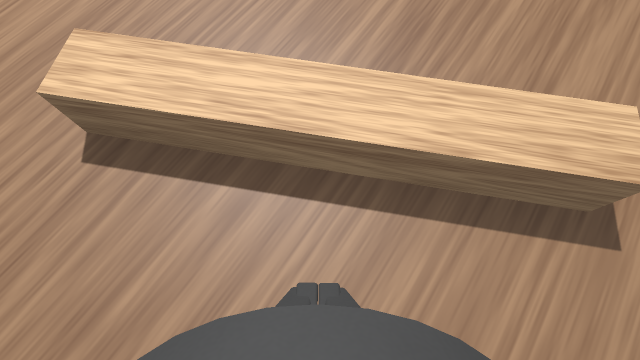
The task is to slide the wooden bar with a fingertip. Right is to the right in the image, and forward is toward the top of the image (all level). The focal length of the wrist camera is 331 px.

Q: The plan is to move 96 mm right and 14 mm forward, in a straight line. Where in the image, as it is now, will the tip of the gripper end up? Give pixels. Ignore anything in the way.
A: [594, 257]

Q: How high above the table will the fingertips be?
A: 13 mm

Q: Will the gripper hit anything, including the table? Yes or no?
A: No

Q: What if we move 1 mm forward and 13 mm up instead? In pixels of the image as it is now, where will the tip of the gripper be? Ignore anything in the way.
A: [318, 295]
